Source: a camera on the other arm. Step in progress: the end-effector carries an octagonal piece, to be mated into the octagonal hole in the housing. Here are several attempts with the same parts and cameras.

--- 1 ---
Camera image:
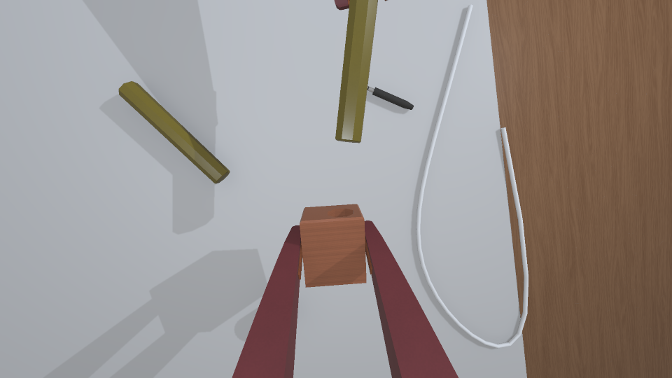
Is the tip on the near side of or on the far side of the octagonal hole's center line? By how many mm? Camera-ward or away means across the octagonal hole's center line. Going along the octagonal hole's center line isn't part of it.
near side, 1.0 mm
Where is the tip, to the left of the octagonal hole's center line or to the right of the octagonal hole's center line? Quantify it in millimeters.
right, 7.1 mm
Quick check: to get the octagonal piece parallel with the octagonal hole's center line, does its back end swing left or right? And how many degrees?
left, 9°
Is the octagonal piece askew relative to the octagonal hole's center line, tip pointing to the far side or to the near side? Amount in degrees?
near side, 5°
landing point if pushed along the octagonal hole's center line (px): (351, 212)
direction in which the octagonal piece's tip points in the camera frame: [-0.11, 0.98, 0.14]

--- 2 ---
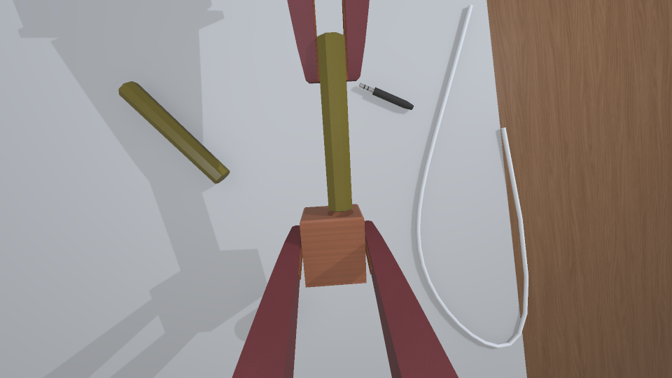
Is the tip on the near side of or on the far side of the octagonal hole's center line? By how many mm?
0.0 mm
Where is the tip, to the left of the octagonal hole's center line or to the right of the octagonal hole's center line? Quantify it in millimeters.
0.0 mm
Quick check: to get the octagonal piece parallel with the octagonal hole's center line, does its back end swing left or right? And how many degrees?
0°
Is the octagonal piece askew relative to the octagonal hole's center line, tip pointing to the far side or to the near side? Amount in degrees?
0°
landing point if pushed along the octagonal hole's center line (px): (340, 212)
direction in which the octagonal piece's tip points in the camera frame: [0.06, 0.97, 0.22]

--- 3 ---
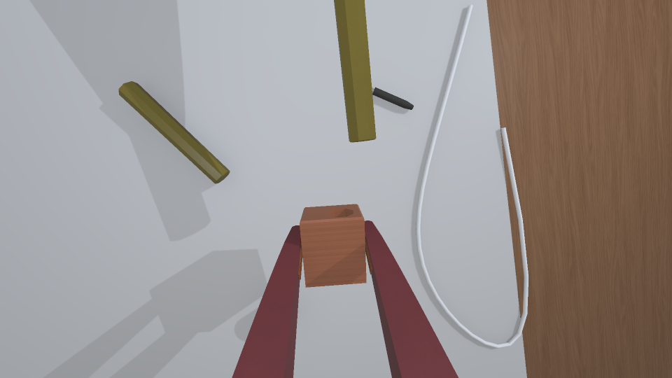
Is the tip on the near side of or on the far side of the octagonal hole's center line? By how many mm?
near side, 5.5 mm
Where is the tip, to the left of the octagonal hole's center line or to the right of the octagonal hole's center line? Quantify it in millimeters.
right, 15.6 mm
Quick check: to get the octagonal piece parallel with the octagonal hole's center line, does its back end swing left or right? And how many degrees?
right, 4°
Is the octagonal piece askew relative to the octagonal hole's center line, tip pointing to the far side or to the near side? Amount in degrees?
0°
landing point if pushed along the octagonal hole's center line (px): (364, 214)
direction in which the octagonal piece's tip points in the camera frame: [0.12, 0.97, 0.21]

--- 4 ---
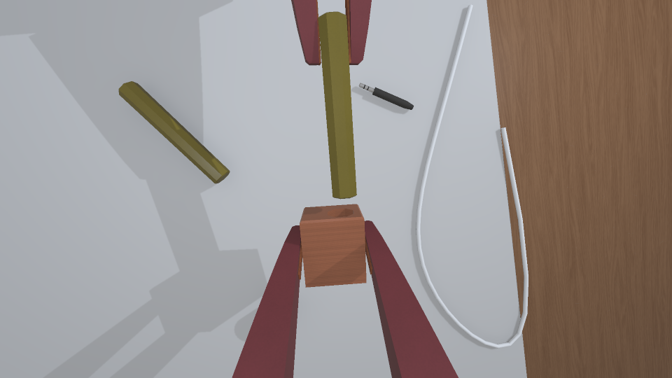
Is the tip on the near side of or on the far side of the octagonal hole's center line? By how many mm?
near side, 1.6 mm
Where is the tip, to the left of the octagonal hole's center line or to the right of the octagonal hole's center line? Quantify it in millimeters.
right, 3.2 mm
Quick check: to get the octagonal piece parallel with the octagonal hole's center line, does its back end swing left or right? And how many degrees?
right, 1°
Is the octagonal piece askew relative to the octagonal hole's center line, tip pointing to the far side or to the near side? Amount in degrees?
0°
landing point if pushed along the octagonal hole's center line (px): (345, 213)
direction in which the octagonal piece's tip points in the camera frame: [0.07, 0.97, 0.22]

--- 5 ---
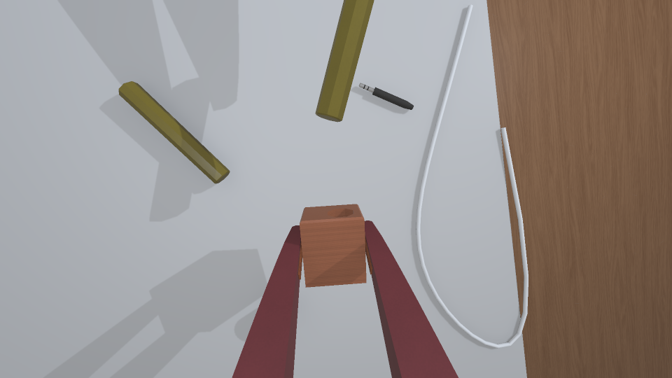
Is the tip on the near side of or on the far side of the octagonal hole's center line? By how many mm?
near side, 3.9 mm
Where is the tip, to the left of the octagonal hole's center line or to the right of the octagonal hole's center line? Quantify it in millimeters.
left, 4.0 mm
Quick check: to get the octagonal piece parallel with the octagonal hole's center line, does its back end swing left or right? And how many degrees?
left, 19°
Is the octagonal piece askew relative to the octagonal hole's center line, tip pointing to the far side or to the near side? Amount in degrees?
near side, 6°
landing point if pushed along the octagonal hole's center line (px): (334, 214)
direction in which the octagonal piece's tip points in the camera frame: [-0.26, 0.96, 0.12]

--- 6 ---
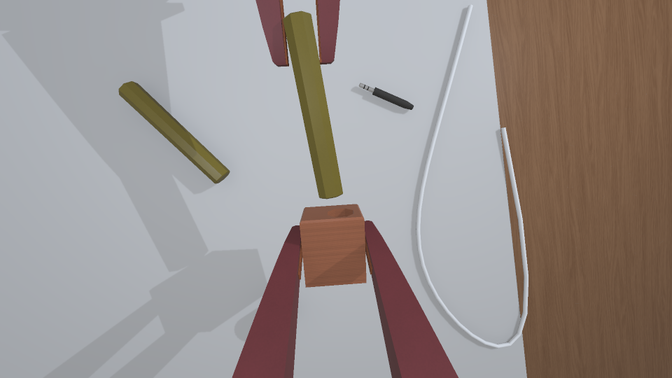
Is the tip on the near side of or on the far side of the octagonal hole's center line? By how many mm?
near side, 2.2 mm
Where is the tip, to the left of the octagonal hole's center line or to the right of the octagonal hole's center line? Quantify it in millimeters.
left, 5.3 mm
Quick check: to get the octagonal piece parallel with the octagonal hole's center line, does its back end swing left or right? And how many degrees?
right, 7°
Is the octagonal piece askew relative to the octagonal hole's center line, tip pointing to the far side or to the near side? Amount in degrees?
far side, 1°
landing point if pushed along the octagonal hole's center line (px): (332, 214)
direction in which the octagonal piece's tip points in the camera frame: [0.18, 0.96, 0.23]

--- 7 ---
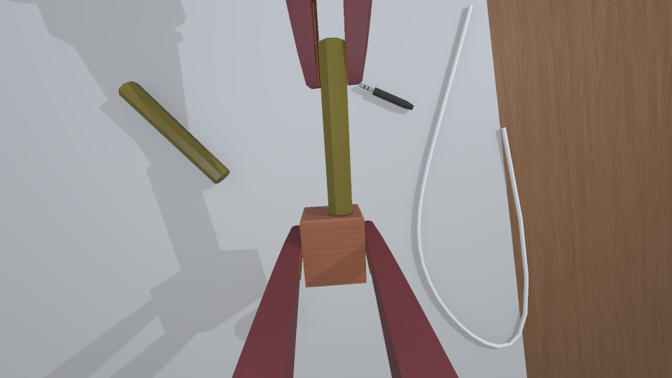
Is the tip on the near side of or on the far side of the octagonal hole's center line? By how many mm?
far side, 0.2 mm
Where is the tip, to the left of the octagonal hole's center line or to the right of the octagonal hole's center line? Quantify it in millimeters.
0.0 mm
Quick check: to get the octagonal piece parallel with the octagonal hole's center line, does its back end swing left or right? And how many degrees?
0°
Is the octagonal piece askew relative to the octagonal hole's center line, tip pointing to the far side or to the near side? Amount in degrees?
0°
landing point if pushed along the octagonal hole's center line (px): (340, 212)
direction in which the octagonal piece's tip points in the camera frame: [0.05, 0.97, 0.23]

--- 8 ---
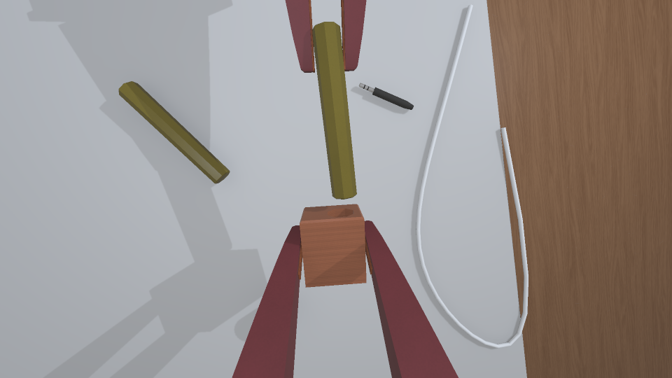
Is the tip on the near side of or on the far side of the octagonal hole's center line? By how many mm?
far side, 4.7 mm
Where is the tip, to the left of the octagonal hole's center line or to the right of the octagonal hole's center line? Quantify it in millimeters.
right, 3.4 mm
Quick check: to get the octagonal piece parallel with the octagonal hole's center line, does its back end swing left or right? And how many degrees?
right, 3°
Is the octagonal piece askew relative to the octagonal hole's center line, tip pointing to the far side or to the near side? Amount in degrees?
0°
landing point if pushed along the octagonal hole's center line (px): (345, 210)
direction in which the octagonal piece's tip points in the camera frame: [0.12, 0.97, 0.23]
